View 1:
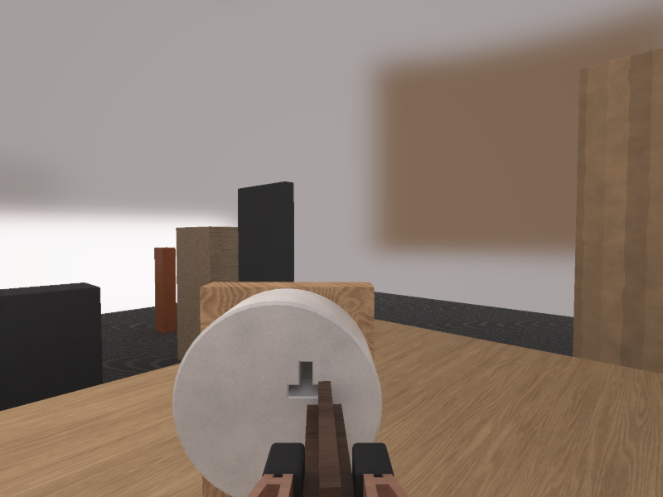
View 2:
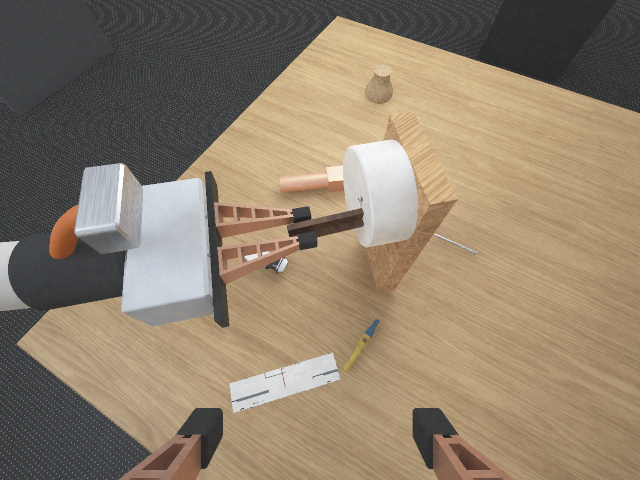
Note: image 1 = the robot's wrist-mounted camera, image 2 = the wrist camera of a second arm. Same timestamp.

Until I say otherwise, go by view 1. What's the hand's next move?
Tilt the grasped workpiece's rear end 2° left, pivoting on its leading end. Shift the grasped workpiece 9 mm left and 7 mm towards the camera. Then slide it straight in.
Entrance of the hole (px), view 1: [305, 379]
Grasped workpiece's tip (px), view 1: [324, 398]
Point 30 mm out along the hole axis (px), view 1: [299, 414]
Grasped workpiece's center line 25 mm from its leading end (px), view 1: [325, 429]
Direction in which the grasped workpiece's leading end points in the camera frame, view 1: [-0.04, -0.04, 1.00]
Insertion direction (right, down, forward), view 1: [0.00, -0.04, 1.00]
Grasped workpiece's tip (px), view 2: [361, 215]
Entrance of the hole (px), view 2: [360, 202]
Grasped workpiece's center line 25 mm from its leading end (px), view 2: [334, 221]
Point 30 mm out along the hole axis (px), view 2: [327, 208]
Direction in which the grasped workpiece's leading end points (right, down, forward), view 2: [0.97, -0.23, 0.12]
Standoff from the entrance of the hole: 0 mm
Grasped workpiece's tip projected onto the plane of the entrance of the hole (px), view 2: [362, 215]
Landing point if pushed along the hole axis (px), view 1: [324, 397]
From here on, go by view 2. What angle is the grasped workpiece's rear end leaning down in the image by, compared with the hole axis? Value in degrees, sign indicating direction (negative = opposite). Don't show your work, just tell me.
2
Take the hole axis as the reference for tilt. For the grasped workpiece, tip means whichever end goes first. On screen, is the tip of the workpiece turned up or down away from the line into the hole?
up
